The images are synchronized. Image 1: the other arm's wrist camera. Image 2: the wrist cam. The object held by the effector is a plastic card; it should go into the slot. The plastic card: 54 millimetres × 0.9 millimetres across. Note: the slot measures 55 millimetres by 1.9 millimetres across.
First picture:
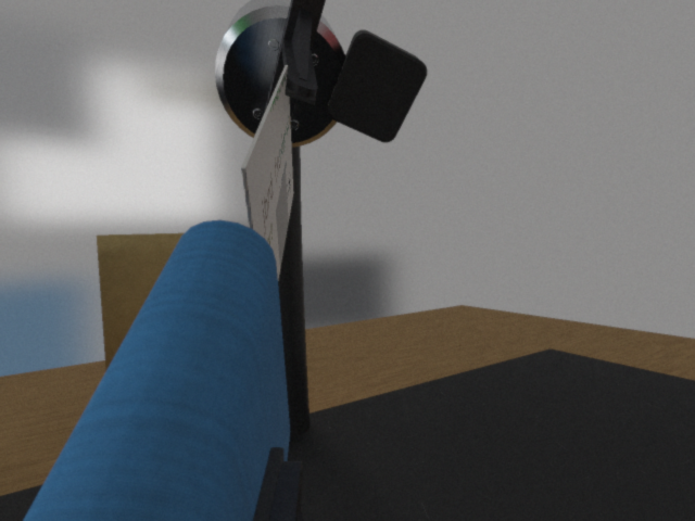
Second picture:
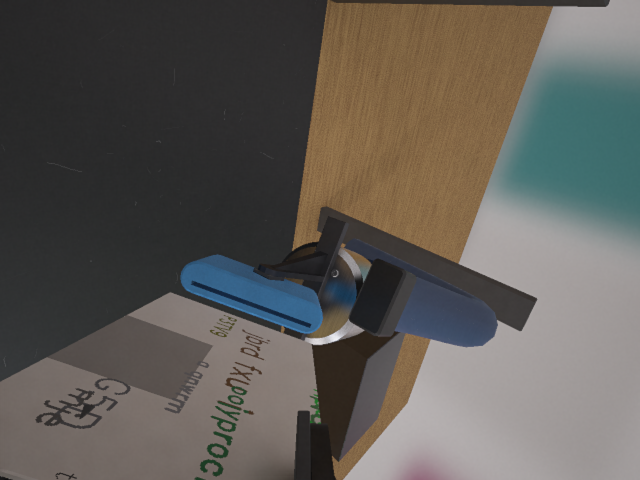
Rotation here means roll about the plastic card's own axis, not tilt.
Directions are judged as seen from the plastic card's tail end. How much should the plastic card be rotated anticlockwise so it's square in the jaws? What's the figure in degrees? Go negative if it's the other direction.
18.1

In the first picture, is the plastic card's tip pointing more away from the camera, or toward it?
toward

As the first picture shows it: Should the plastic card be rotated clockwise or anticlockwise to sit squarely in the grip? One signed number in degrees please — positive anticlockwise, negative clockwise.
-18.1

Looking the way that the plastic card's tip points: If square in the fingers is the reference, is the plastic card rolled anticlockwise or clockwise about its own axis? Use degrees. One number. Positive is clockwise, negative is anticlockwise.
18.1
